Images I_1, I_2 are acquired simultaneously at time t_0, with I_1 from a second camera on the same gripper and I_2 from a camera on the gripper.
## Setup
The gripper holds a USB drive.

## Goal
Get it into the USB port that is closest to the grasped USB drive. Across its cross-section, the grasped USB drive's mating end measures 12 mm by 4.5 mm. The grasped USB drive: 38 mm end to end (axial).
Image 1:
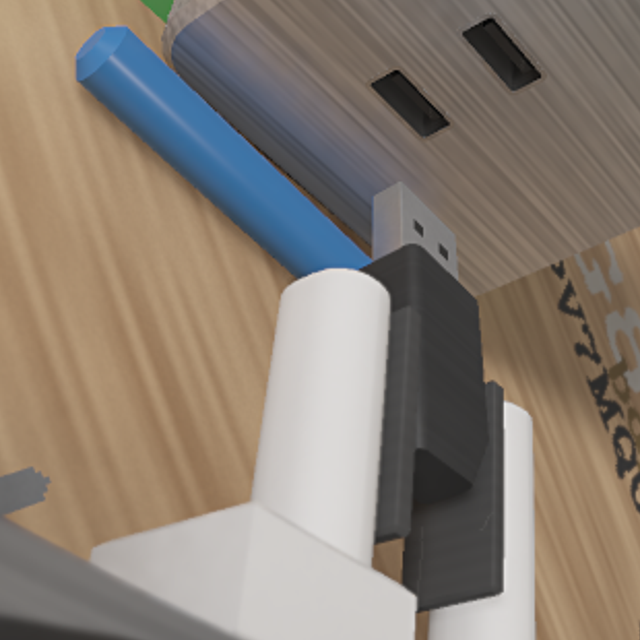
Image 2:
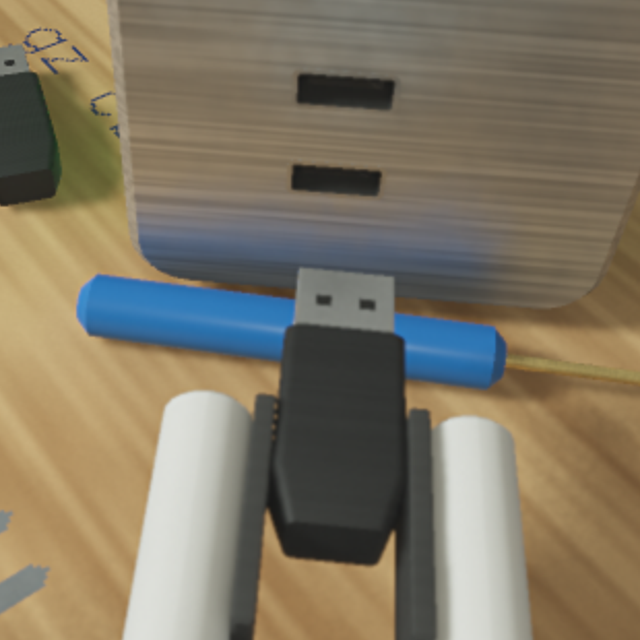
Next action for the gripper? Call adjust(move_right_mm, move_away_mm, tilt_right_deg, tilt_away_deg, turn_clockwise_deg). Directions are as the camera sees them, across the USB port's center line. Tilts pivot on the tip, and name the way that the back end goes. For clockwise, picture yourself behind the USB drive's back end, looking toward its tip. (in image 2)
adjust(-1.9, 0.1, 0, 5, -1)
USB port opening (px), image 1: (410, 104)
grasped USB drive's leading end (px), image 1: (414, 215)
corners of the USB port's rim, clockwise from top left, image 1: (368, 84), (397, 68), (451, 124), (423, 138)
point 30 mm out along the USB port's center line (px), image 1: (400, 272)
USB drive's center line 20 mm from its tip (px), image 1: (419, 339)
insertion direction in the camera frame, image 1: [0.08, -0.74, 0.67]
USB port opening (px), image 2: (335, 180)
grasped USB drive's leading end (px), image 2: (345, 284)
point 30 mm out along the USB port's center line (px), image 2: (326, 348)
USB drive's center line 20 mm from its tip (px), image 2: (339, 404)
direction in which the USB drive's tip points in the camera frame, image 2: [0.08, -0.68, 0.73]
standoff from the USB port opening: 19.5 mm
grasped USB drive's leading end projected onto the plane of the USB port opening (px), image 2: (349, 180)
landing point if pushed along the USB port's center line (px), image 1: (419, 112)
